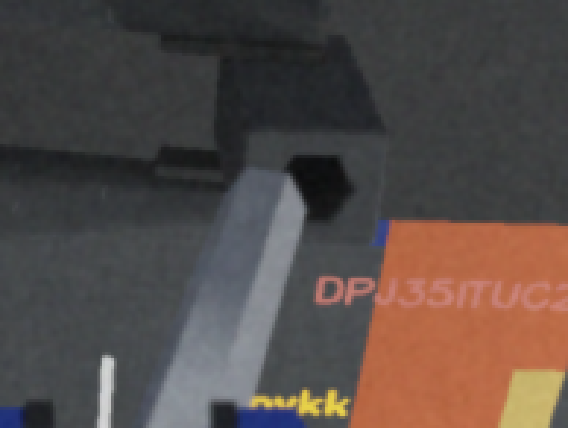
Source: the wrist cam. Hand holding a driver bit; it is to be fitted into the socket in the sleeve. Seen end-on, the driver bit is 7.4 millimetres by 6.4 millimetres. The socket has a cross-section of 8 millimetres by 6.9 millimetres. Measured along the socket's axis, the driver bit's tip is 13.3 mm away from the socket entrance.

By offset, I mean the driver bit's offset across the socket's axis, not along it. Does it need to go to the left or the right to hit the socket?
right
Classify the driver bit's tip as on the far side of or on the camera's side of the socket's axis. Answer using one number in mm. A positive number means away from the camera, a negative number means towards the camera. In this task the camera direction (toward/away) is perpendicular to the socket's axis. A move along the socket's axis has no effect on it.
-7.3
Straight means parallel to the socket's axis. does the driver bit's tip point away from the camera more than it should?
yes
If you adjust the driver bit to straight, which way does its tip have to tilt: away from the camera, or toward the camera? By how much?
Toward the camera, 8 degrees
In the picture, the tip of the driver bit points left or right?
right
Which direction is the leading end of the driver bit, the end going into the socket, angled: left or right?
right
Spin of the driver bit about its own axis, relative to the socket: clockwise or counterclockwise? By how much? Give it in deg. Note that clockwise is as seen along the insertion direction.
0°
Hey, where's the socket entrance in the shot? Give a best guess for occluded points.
(311, 189)
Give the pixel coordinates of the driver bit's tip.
(264, 202)
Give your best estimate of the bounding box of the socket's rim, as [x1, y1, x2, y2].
[272, 156, 351, 221]
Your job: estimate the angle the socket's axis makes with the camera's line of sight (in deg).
29°
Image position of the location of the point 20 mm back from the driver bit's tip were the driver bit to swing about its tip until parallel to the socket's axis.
(295, 323)
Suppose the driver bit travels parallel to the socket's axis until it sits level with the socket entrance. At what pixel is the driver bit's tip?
(248, 136)
